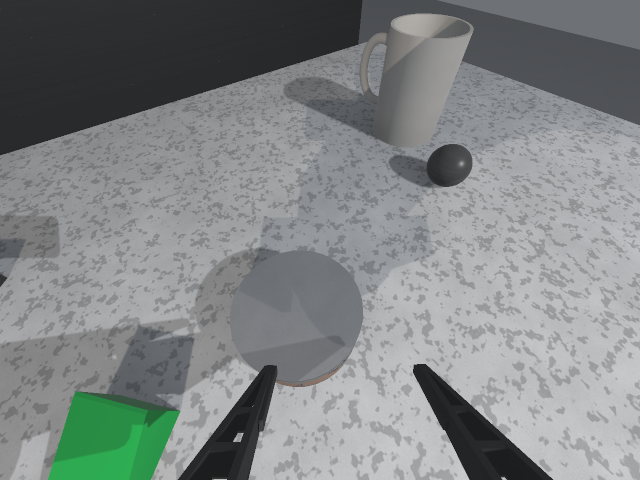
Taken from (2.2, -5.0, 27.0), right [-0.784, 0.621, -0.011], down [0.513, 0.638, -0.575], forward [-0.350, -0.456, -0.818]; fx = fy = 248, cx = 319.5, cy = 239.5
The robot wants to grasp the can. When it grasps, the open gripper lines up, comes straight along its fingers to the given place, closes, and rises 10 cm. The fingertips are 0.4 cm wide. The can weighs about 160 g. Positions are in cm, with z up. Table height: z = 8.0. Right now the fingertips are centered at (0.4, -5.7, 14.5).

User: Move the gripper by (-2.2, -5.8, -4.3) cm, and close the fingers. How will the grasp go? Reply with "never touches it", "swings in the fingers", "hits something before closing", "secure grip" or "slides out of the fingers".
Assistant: hits something before closing
